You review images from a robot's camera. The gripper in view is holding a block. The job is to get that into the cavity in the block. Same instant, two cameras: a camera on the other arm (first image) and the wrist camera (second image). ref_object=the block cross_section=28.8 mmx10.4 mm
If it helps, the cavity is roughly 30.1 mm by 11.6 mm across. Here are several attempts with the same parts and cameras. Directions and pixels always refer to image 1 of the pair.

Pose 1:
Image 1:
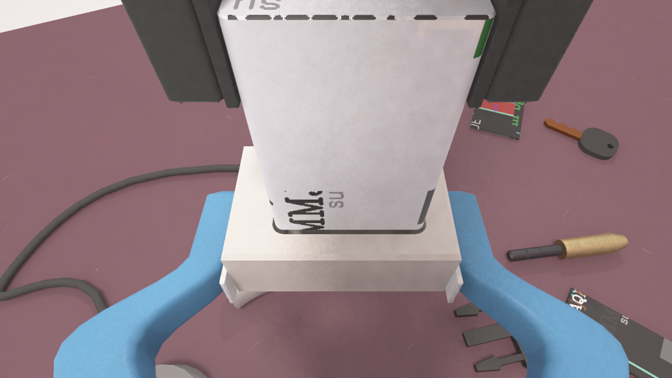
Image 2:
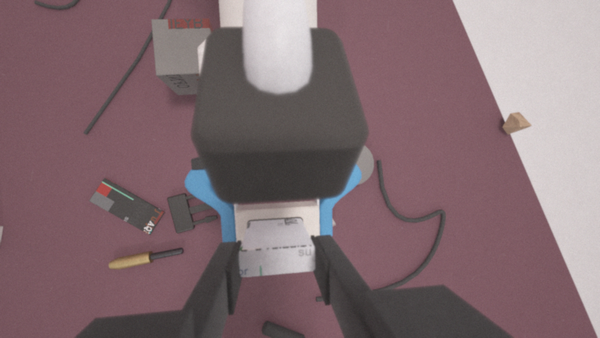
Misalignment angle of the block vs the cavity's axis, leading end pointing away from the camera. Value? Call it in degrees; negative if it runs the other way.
0

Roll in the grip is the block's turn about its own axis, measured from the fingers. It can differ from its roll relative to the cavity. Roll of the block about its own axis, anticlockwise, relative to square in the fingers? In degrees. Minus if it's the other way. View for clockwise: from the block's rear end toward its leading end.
0

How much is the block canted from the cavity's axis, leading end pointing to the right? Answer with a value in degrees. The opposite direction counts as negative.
0

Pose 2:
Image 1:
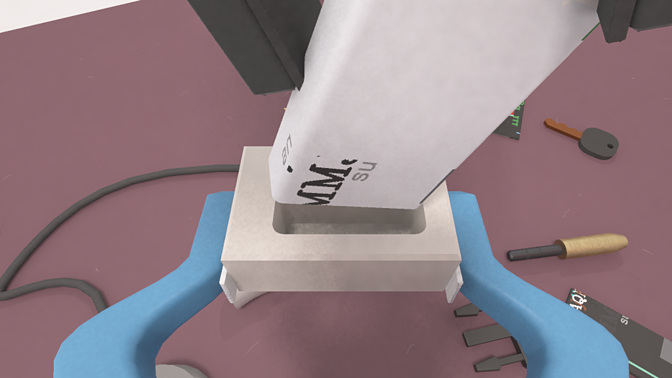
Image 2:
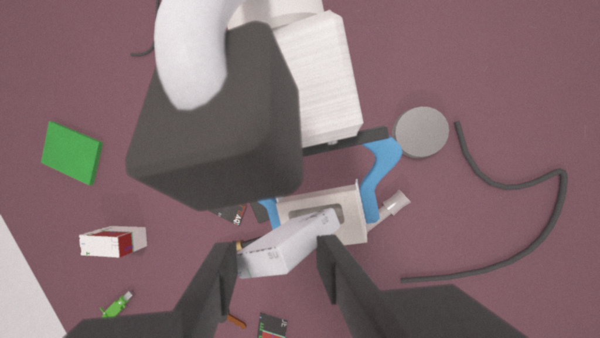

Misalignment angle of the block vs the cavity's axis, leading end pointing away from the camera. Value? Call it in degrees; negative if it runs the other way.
-1

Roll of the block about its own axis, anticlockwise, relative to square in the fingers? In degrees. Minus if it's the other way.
25

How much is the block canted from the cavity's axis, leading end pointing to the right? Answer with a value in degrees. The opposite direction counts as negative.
-21

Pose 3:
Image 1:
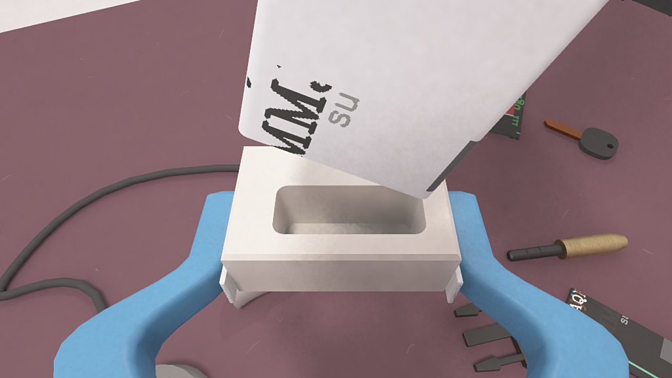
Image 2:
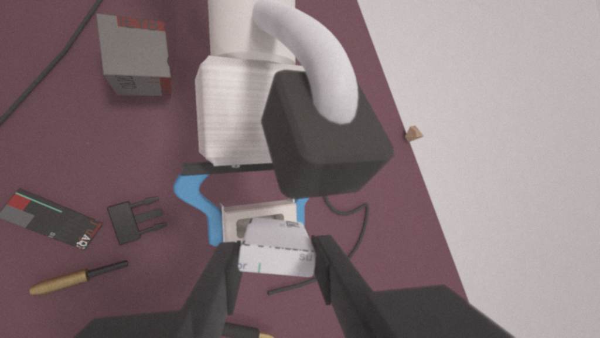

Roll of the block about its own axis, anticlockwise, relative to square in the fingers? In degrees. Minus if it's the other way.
-10

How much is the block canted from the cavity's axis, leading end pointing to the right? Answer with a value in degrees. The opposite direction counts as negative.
-18

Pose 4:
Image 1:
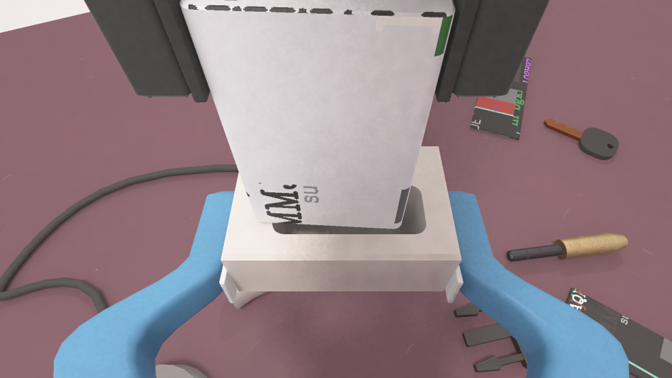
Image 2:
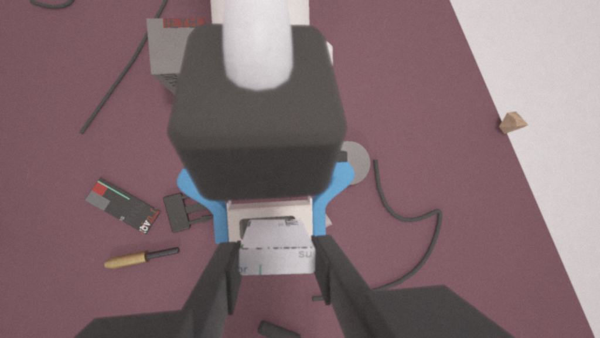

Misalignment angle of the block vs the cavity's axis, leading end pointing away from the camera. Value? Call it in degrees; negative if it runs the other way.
0

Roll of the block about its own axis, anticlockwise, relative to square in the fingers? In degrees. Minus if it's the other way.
-3

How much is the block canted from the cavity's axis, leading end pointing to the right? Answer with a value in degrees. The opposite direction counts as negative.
0

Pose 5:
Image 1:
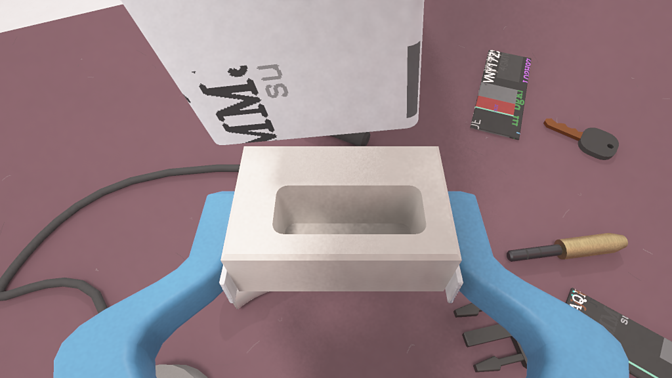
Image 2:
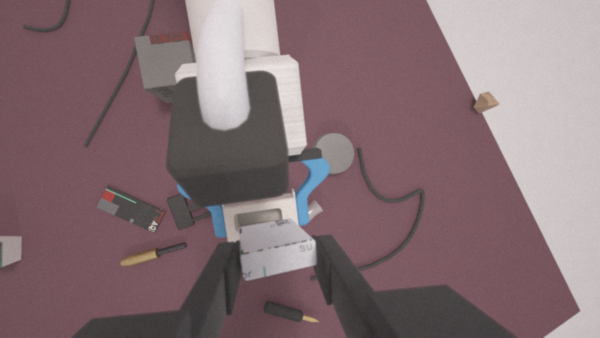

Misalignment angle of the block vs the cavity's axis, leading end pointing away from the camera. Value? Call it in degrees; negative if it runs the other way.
4

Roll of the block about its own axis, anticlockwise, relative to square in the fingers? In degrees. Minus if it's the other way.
5

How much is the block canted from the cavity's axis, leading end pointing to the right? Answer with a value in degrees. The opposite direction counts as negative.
8

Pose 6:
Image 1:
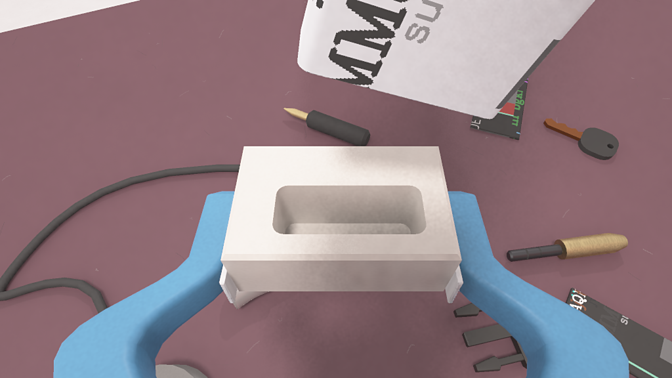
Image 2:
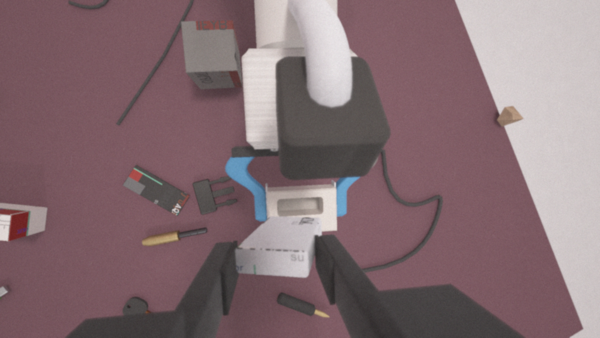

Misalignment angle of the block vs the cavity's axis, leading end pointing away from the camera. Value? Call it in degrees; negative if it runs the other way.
-2

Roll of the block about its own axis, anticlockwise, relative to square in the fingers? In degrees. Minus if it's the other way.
0

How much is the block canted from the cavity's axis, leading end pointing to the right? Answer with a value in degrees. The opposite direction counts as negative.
-17
